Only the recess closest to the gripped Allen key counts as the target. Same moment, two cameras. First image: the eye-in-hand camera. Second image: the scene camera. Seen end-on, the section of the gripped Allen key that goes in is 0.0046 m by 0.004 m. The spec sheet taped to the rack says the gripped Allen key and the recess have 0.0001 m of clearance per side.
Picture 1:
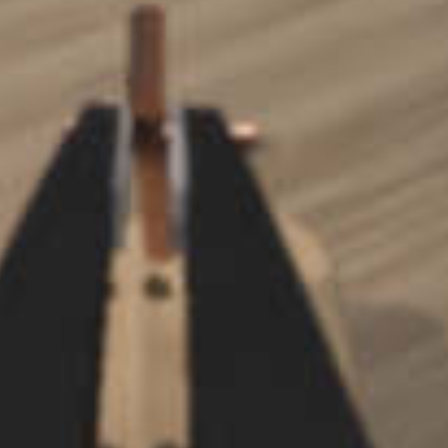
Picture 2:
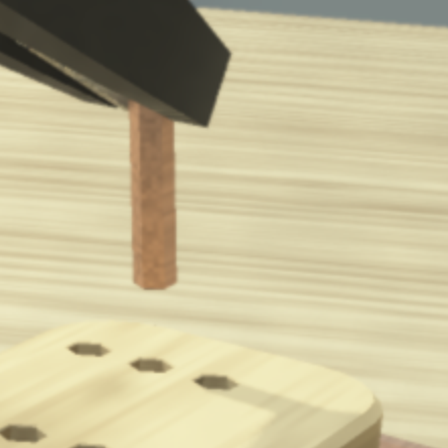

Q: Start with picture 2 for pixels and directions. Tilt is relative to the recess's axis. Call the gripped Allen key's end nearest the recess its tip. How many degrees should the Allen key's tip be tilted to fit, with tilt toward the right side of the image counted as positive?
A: -5°
